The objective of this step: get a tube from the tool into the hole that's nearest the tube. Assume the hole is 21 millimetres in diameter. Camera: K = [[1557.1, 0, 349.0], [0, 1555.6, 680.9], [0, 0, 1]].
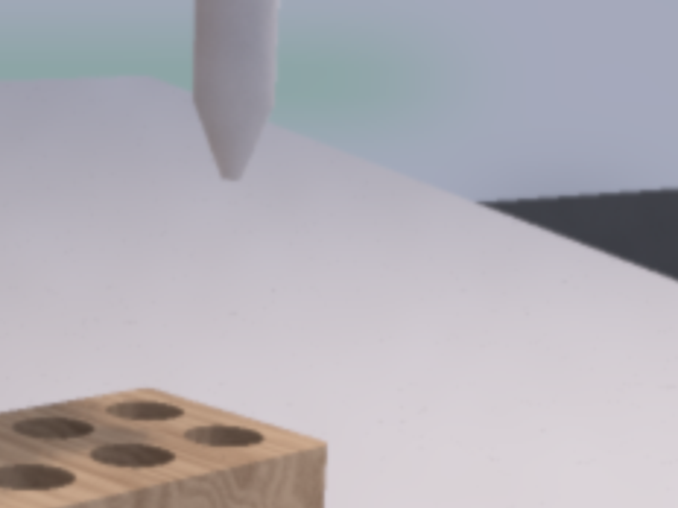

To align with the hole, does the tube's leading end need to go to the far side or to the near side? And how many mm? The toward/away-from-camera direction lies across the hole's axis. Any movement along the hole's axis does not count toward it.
Unclear from this view: somewhere between 6.0 mm to the near side and 6.0 mm to the far side. I'd look again from closer, or from another side.
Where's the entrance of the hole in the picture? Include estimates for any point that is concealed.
[223, 436]
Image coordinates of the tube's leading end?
[231, 179]
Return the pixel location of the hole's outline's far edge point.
[224, 425]
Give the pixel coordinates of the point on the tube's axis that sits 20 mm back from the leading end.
[233, 90]
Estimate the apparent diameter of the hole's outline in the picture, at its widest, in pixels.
81 px
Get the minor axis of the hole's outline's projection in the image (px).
22 px
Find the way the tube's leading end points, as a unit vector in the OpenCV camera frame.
[-0.06, 0.91, 0.41]
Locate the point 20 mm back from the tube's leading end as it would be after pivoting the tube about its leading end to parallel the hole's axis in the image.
[233, 90]
